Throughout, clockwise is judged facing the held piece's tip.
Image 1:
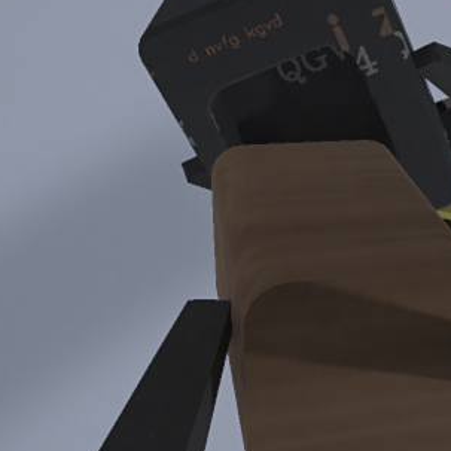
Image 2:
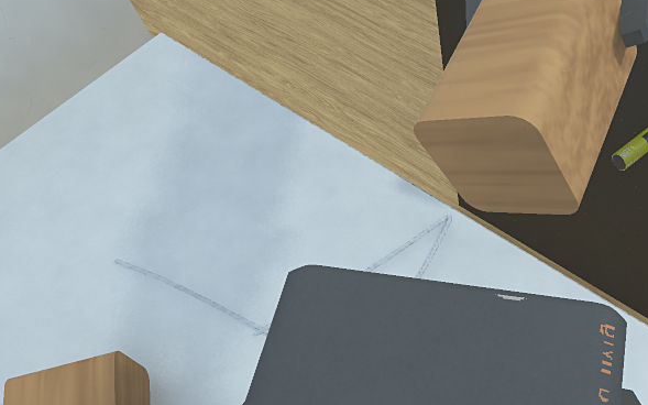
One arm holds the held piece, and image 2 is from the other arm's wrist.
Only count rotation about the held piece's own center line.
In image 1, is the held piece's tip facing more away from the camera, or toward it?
away
